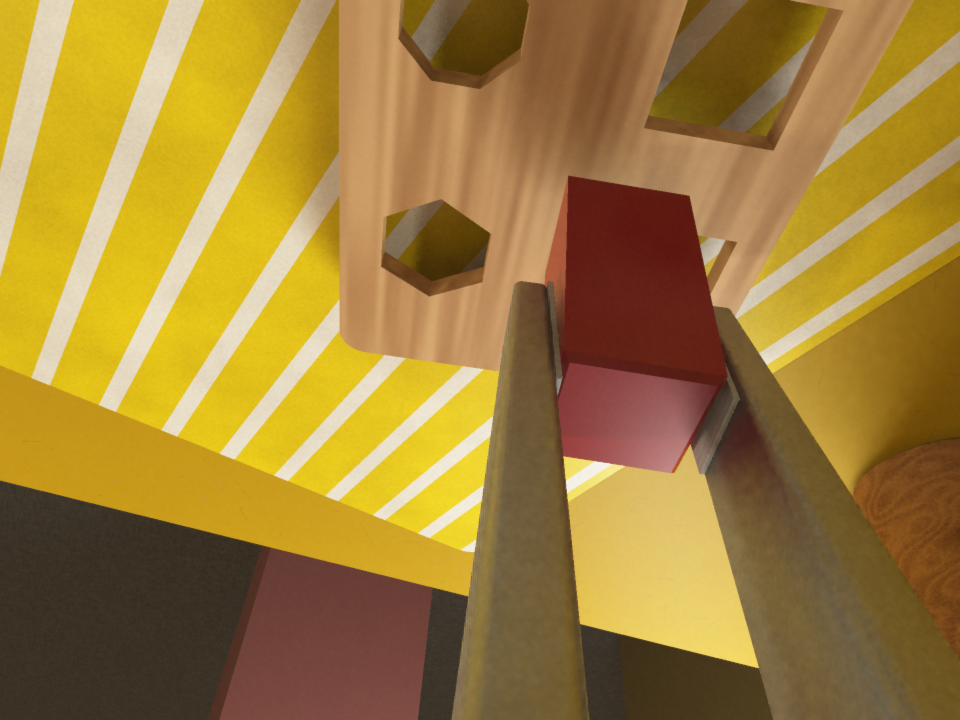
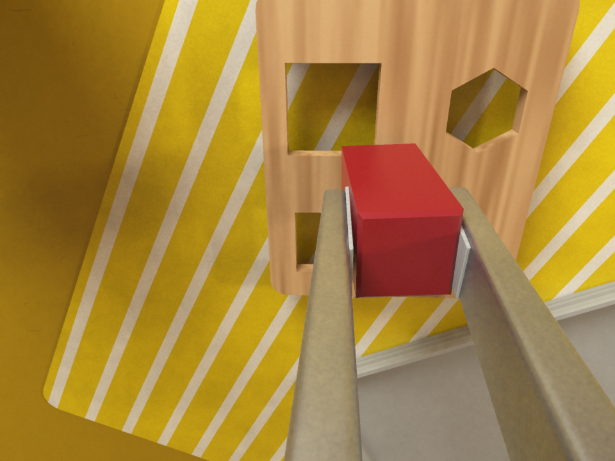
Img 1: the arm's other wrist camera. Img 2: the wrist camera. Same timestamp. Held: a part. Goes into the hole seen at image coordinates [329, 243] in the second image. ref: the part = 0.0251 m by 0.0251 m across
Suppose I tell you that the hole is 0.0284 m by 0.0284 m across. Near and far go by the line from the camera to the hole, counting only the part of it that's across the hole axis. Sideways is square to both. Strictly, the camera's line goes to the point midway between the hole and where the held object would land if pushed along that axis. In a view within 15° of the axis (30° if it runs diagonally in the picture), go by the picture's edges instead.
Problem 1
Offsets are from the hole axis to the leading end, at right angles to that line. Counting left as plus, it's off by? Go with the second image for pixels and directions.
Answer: -20.3 mm
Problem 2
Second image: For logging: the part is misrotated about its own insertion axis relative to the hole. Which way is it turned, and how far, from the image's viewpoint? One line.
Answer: counterclockwise 2 degrees
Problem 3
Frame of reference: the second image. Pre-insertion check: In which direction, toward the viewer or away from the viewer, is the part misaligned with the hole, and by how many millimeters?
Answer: Toward the viewer, 31.1 mm
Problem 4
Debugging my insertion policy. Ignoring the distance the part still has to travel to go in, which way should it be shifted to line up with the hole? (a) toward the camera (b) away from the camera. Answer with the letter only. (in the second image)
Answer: b
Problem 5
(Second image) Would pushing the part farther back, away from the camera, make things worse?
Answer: No
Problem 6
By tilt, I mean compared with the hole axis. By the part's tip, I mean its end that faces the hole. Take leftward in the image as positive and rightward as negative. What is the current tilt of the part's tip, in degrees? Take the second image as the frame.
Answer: 3°
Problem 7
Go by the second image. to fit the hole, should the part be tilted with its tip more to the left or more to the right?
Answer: right
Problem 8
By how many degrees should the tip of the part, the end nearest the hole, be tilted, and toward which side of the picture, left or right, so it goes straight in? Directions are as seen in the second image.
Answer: 3° to the right
